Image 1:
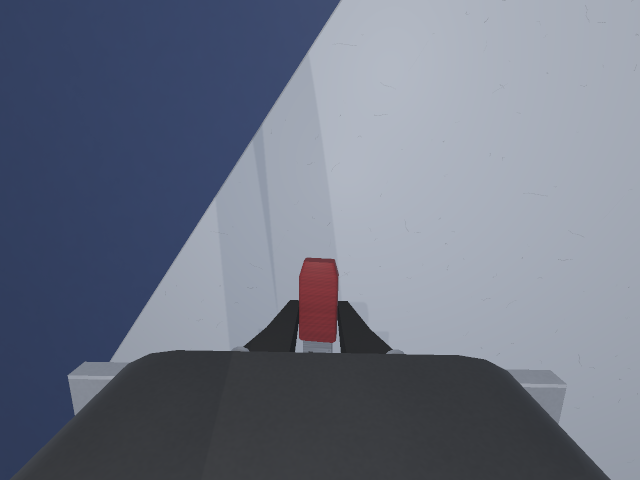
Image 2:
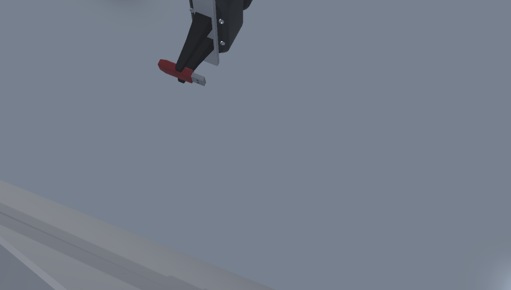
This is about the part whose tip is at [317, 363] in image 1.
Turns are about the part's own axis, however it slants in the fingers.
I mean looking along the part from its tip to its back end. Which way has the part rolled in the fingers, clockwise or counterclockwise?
counterclockwise
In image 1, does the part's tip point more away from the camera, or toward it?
away
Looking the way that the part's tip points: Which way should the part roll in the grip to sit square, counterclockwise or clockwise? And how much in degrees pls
counterclockwise, 7°
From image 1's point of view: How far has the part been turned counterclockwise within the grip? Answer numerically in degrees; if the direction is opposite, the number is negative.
-7
